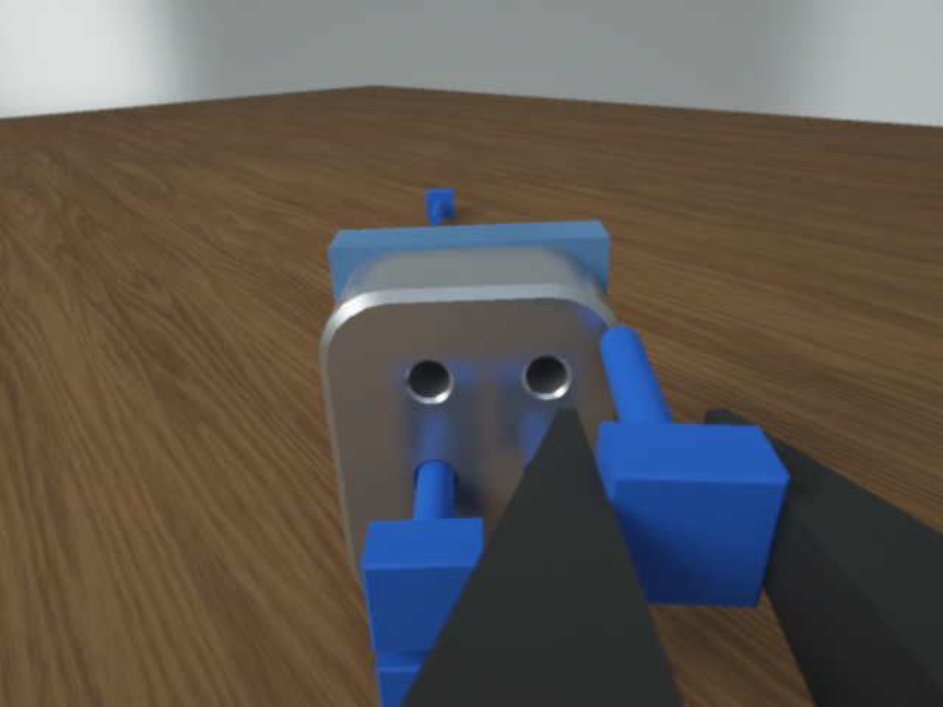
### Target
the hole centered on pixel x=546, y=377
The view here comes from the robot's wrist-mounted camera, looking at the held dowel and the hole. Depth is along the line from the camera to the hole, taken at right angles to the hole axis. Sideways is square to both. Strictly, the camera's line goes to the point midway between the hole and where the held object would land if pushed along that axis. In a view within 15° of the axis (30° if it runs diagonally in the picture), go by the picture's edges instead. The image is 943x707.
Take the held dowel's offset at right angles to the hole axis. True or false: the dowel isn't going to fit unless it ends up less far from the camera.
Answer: False
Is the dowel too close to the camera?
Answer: Yes.
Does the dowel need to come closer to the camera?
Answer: No.
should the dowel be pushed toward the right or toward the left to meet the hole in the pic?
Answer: toward the left
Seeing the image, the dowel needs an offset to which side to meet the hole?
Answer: The left
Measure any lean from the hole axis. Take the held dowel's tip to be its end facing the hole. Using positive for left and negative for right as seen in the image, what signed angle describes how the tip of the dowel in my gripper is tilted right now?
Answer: -2.9°
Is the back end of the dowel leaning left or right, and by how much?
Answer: Left, 2.9°
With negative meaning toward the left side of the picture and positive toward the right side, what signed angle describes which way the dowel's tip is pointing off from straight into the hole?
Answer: +2.9°
